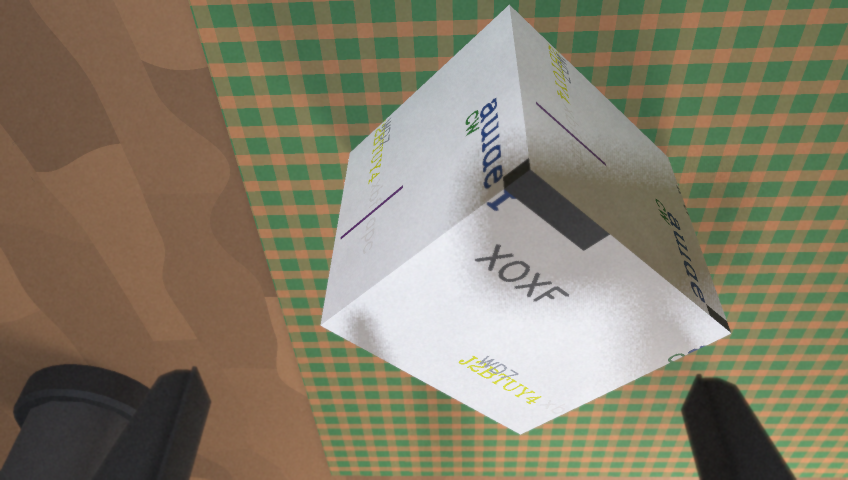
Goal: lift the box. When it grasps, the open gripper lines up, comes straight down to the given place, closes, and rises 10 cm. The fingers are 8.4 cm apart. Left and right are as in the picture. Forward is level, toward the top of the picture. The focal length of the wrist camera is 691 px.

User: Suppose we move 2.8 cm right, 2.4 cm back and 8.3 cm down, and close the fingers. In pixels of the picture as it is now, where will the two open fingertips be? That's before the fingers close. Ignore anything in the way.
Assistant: (396, 185) and (695, 187)

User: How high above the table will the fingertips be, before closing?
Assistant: 9.3 cm

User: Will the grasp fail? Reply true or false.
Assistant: true
